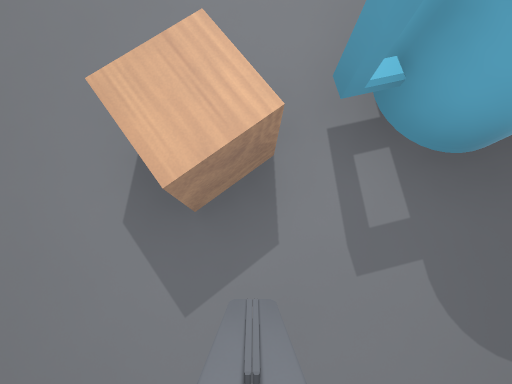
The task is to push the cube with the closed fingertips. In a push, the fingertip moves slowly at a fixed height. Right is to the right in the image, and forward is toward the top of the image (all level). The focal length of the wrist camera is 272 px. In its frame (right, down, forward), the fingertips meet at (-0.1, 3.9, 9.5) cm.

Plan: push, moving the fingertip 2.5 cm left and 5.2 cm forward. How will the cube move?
It slides, and turns clockwise by about 15° (seen from above).
